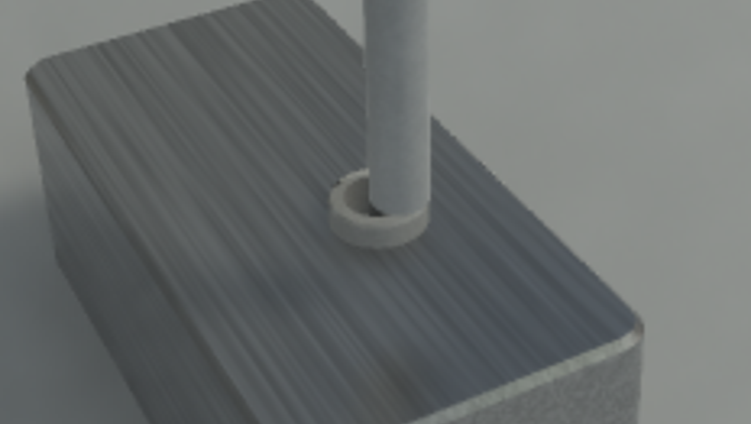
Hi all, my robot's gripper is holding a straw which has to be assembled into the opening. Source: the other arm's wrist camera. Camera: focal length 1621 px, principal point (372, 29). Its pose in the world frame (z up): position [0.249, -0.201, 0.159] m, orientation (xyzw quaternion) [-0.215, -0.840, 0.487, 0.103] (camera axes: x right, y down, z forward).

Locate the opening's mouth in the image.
(377, 195)

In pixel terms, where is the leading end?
(399, 196)

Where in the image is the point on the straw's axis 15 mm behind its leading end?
(397, 87)

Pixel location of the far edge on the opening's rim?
(377, 174)

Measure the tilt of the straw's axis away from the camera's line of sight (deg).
53

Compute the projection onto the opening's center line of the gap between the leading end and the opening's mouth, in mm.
10.6

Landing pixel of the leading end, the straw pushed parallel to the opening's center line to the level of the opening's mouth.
(402, 269)

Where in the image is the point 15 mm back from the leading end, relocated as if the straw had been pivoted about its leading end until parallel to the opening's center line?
(396, 86)

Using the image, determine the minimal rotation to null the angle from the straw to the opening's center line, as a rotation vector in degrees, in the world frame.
[1, 0, 0]

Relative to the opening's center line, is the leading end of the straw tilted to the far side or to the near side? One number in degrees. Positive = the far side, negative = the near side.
1

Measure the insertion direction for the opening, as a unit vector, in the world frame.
[0.00, 0.00, -1.00]

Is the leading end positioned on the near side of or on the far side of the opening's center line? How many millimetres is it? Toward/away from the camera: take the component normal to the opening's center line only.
14.9 mm to the near side

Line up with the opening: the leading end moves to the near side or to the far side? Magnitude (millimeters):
14.9 mm to the far side

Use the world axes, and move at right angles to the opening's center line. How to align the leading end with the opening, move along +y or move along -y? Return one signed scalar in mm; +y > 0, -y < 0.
-14.5

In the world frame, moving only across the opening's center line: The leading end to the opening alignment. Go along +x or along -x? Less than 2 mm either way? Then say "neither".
-x

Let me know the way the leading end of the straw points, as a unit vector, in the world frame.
[0.00, -0.02, -1.00]

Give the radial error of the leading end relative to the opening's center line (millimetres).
15.1
